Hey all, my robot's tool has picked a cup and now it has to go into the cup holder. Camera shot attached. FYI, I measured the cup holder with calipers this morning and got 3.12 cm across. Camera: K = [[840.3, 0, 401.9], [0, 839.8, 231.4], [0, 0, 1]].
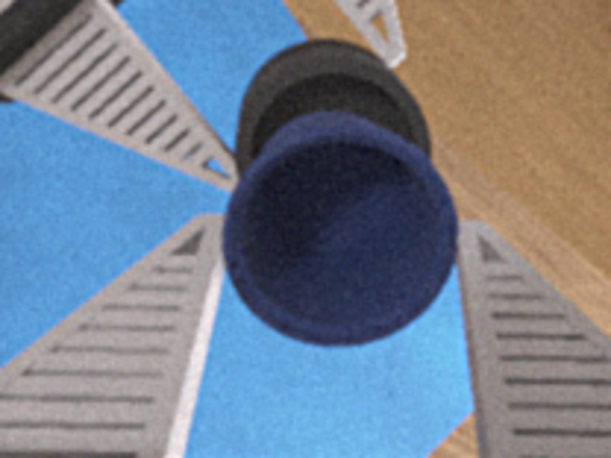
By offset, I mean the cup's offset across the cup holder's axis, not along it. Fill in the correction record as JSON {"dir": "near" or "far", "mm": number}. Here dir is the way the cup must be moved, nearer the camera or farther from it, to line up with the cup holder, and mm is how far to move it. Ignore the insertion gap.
{"dir": "far", "mm": 1.4}
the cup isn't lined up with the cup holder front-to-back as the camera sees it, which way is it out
forward, toward the camera
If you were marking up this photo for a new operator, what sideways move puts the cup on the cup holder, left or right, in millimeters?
Right, 2.0 mm
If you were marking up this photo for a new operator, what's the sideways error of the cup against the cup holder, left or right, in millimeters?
Left, 2.0 mm
